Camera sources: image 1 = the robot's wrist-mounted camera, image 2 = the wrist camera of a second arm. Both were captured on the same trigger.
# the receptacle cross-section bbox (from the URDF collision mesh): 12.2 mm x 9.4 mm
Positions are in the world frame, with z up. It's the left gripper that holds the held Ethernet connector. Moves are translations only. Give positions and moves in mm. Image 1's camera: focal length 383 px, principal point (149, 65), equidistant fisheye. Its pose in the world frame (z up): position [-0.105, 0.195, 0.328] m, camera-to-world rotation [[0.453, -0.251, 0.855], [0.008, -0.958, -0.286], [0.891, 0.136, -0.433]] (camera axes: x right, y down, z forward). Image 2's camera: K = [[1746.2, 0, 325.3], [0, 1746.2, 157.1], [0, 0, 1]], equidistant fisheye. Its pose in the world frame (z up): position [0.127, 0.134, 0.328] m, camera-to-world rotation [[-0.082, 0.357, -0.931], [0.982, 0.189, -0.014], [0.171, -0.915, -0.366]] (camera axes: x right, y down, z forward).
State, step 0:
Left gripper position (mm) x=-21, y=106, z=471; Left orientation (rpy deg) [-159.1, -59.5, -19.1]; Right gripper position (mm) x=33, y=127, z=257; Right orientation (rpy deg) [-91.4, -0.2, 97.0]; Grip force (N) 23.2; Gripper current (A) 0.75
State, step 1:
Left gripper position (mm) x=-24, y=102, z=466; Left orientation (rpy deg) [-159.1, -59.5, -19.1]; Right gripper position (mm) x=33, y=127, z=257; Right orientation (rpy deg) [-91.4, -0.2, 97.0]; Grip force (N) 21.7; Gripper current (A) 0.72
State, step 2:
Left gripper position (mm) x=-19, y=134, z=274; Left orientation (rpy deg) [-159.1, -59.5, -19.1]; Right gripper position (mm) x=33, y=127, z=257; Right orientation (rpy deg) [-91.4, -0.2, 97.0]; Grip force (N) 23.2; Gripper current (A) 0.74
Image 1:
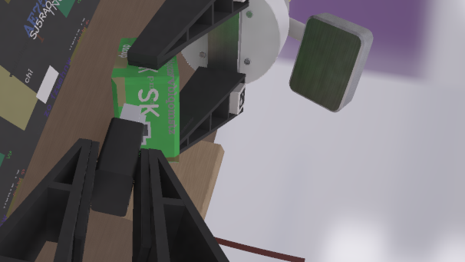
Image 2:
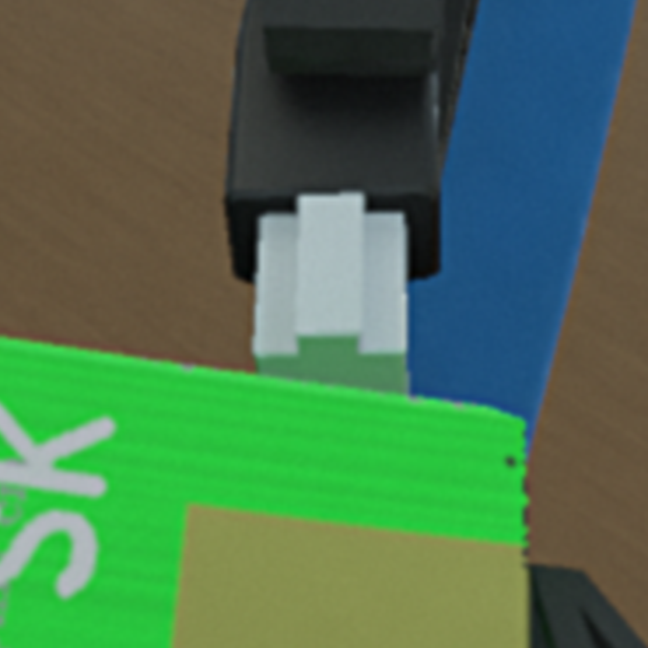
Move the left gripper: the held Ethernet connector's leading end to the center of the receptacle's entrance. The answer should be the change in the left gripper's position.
x=12, y=-12, z=-6
